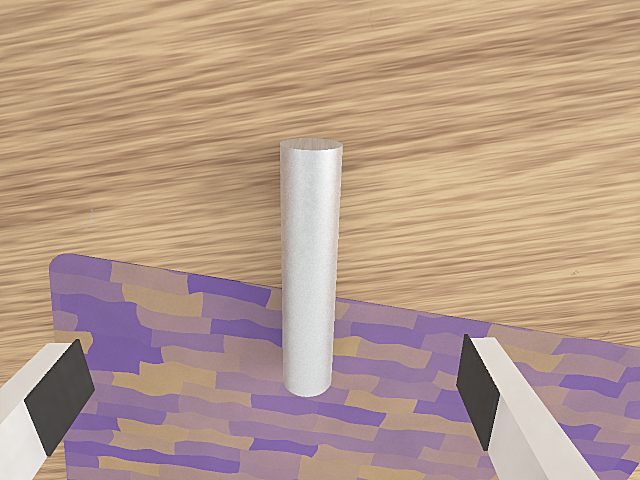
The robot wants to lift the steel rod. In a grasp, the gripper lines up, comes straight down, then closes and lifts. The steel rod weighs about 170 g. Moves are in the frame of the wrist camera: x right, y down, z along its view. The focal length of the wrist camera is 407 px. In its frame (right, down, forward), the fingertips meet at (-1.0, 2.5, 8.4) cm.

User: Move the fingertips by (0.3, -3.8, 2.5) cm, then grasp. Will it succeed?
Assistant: No.

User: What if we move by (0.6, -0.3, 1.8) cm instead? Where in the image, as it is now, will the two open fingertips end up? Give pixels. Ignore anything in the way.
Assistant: (154, 331) and (460, 327)

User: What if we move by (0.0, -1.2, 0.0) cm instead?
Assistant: (87, 305) and (459, 300)
